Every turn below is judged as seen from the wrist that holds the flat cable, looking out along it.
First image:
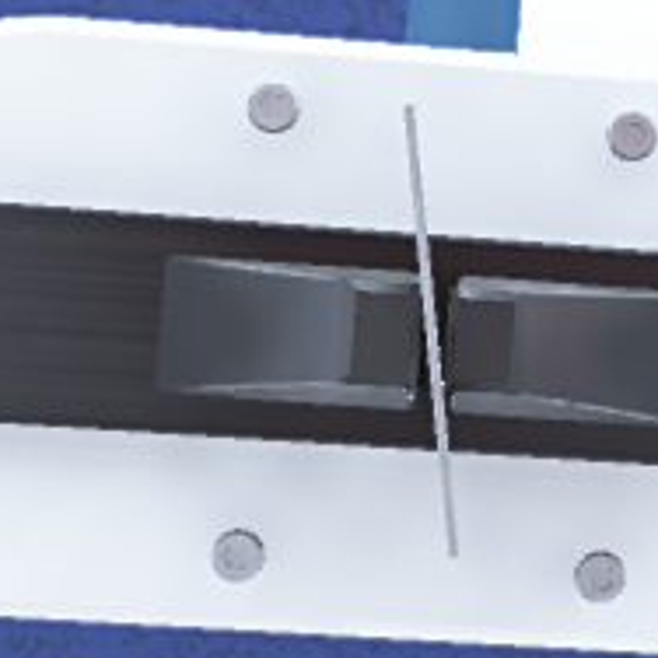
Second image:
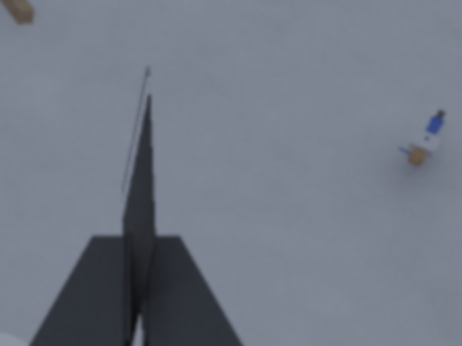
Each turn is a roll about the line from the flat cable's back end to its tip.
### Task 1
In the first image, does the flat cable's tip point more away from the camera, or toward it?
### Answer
toward
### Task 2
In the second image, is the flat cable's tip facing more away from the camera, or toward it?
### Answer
away
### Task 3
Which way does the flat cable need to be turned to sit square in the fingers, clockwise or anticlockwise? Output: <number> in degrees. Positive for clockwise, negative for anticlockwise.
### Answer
-10
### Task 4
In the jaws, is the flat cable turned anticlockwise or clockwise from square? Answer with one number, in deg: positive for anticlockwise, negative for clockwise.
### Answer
-10
